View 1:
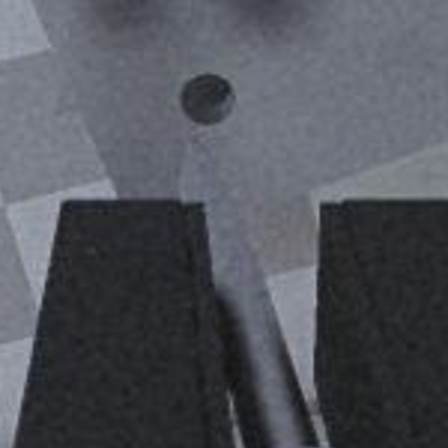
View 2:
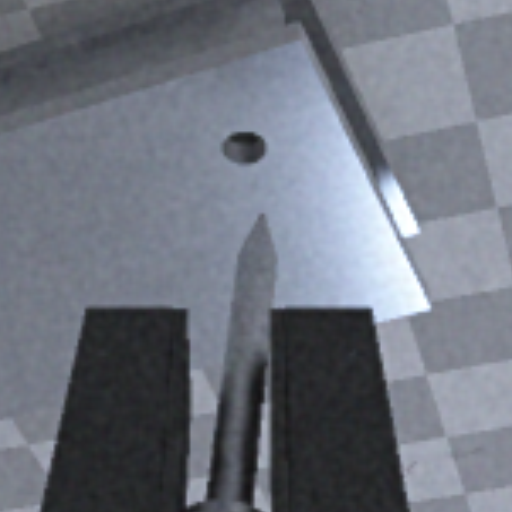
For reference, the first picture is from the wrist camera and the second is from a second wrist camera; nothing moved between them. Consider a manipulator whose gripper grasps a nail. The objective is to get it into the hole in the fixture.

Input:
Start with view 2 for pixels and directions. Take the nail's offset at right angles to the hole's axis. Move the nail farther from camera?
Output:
No

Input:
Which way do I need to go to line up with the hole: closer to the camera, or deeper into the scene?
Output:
Closer to the camera.

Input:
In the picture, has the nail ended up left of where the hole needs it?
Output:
No

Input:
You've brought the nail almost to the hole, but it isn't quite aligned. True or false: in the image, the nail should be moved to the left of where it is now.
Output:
True

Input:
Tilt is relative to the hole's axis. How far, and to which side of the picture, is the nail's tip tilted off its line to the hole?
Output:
5.0° to the right
